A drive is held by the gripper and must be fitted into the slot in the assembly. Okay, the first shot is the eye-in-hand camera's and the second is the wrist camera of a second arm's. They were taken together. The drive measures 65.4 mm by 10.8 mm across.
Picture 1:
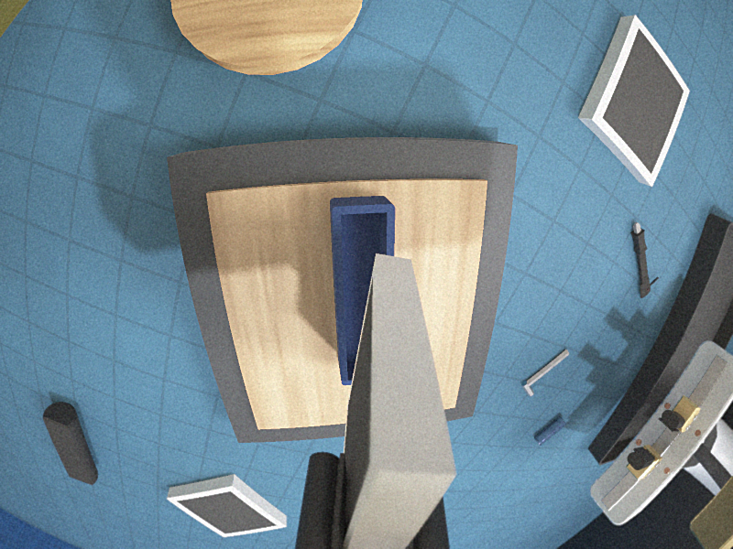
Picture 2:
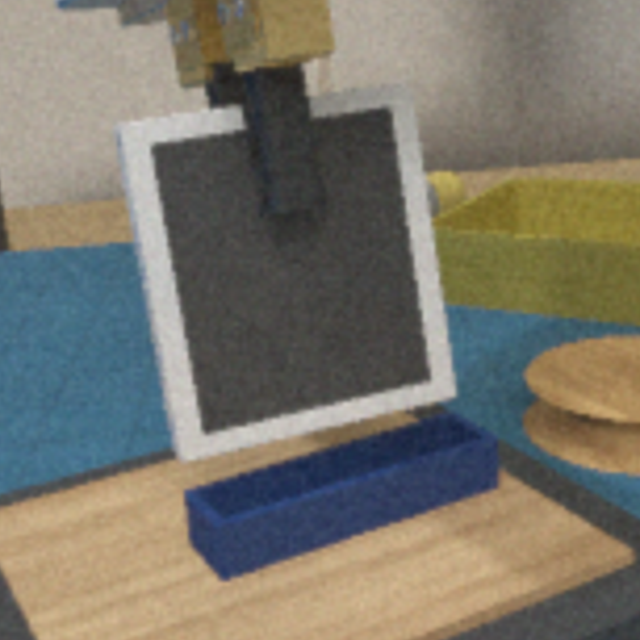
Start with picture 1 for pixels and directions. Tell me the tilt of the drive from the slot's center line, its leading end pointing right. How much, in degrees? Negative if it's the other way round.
9.9
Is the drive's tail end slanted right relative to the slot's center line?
No
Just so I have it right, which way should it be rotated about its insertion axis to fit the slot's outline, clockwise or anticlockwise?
Anticlockwise
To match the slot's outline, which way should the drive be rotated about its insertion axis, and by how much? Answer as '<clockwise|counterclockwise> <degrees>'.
counterclockwise 9.7
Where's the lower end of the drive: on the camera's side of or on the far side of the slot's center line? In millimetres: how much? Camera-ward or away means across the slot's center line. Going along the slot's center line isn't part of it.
Far side, 7.4 mm
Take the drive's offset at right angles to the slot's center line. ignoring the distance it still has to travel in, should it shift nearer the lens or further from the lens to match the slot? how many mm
nearer the lens, 7.4 mm
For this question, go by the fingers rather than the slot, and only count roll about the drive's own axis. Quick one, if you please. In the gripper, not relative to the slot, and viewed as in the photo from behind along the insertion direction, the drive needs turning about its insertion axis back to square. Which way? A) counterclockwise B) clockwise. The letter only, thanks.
A
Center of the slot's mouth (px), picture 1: [365, 306]
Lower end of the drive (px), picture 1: [375, 342]
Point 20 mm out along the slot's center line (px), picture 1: [374, 337]
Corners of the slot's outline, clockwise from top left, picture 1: [340, 214], [387, 212], [384, 376], [347, 380]
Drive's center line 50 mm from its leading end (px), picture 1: [374, 464]
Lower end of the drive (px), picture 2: [317, 424]
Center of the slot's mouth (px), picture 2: [345, 463]
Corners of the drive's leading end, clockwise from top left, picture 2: [174, 452], [438, 388], [456, 396], [182, 463]
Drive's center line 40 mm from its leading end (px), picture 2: [289, 253]
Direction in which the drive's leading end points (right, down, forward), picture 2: [0.16, 0.98, 0.16]
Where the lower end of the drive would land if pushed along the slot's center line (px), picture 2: [321, 474]
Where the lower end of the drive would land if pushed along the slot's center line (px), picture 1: [369, 323]
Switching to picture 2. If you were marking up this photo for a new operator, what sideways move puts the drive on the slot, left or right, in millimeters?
Right, 5.9 mm
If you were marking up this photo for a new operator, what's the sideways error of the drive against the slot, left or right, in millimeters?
Left, 5.9 mm
